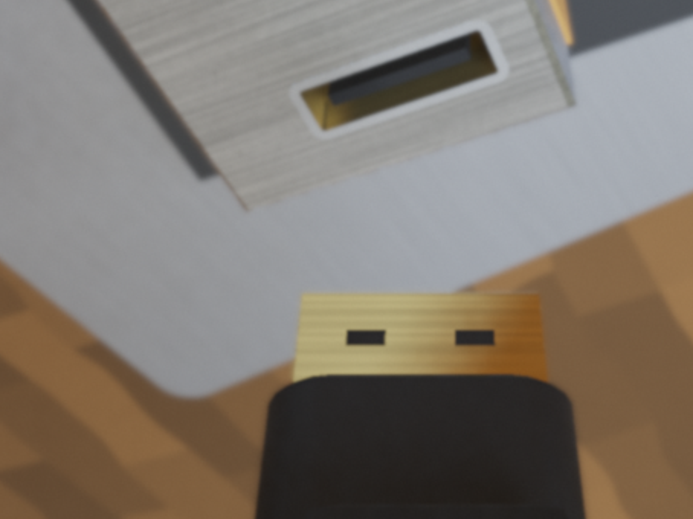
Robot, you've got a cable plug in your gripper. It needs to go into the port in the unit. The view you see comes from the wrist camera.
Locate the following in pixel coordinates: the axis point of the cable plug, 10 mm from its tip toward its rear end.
(420, 404)

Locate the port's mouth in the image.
(398, 82)

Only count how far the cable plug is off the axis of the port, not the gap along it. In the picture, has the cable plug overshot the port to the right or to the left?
It has overshot to the right.

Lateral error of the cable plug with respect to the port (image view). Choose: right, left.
Right

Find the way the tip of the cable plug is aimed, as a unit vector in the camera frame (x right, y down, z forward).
[0.00, -0.70, 0.71]

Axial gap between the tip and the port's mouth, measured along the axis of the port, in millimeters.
32.7 mm

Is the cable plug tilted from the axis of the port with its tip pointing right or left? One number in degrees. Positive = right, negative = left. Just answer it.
0

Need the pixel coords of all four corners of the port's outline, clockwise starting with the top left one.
(298, 91), (479, 28), (499, 72), (322, 132)

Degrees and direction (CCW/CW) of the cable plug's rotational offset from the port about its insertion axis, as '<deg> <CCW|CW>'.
23 CW

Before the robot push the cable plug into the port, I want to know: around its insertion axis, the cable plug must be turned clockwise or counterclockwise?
Counterclockwise

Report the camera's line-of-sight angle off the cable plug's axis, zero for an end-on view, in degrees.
48

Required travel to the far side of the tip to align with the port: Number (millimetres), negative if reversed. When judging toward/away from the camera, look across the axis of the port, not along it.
0.0

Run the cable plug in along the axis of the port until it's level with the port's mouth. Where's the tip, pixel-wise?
(420, 82)

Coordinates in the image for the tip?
(420, 311)

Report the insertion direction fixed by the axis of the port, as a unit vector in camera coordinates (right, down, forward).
[0.00, -0.70, 0.71]

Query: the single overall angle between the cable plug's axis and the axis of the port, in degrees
0
